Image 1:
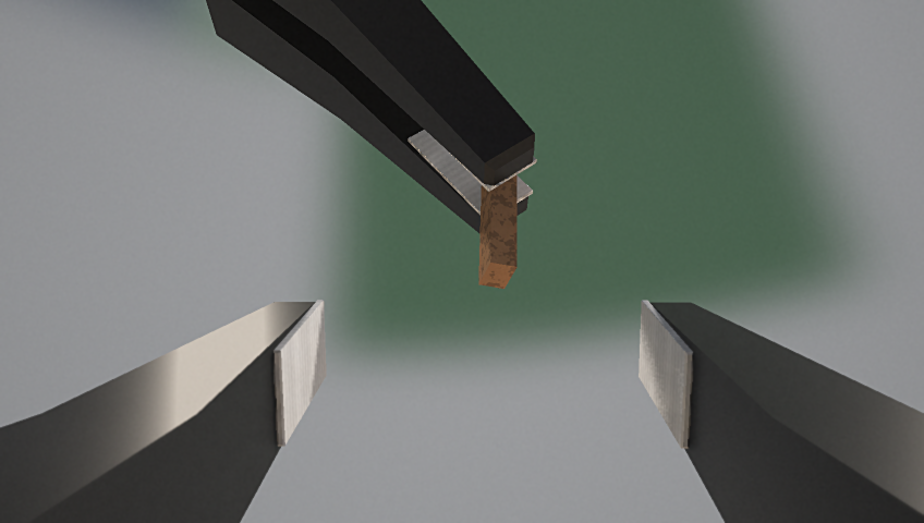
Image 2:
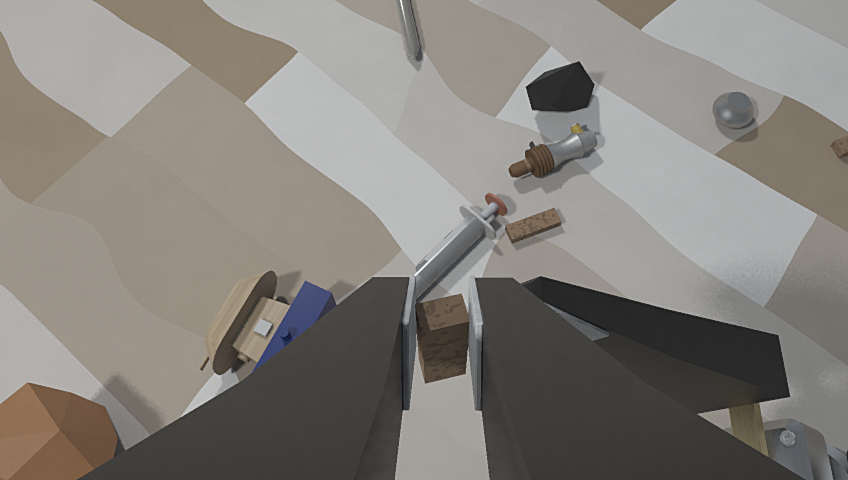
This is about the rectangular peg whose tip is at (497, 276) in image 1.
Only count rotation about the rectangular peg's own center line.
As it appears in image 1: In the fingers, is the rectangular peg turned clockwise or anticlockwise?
clockwise
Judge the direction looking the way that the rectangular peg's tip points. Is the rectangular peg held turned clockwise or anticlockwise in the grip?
anticlockwise
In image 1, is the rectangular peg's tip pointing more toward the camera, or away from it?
toward
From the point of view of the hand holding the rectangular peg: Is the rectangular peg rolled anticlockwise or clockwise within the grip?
anticlockwise
